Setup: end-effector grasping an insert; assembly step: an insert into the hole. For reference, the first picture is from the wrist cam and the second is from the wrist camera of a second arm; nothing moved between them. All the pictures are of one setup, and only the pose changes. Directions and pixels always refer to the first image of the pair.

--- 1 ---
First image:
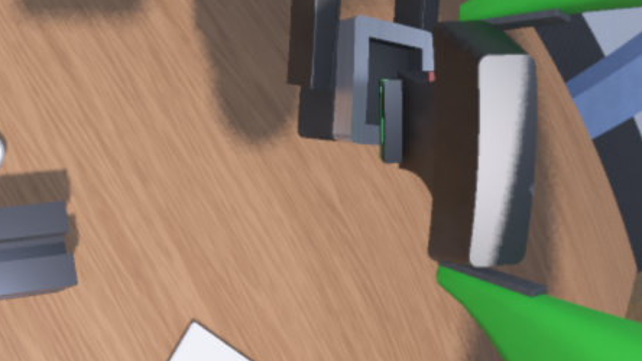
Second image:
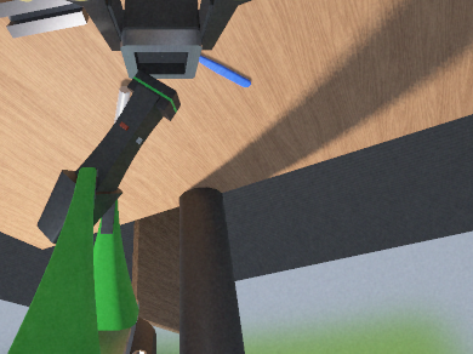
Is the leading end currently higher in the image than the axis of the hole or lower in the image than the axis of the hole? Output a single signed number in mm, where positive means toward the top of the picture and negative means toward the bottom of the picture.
-7.7
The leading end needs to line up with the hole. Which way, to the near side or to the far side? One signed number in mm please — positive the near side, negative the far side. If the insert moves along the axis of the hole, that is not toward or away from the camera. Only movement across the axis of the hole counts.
-0.7
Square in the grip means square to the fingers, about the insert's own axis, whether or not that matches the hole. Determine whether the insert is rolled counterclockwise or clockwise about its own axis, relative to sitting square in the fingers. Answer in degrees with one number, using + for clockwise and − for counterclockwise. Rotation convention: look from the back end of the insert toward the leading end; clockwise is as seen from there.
-6
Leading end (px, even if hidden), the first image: [413, 117]

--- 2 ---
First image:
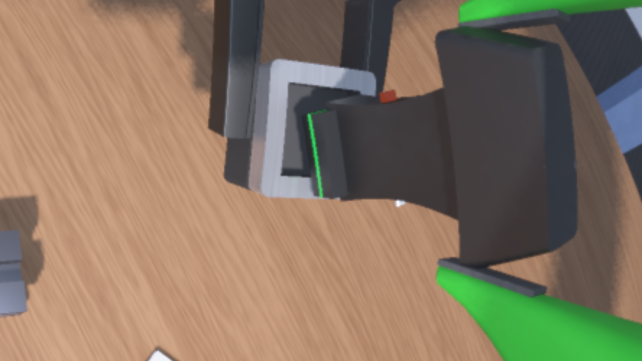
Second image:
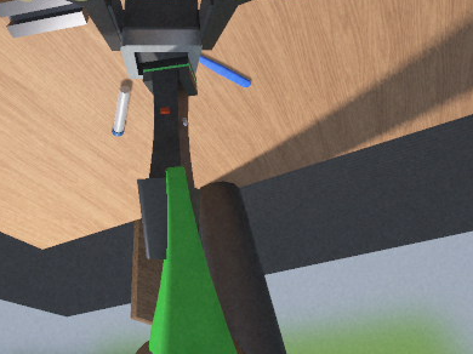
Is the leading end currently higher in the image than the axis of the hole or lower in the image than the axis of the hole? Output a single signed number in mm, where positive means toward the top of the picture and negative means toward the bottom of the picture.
-3.0
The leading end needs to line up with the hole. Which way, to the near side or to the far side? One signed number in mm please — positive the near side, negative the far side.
4.1
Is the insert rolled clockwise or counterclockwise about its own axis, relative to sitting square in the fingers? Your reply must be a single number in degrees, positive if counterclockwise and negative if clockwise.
15
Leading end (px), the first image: [337, 147]
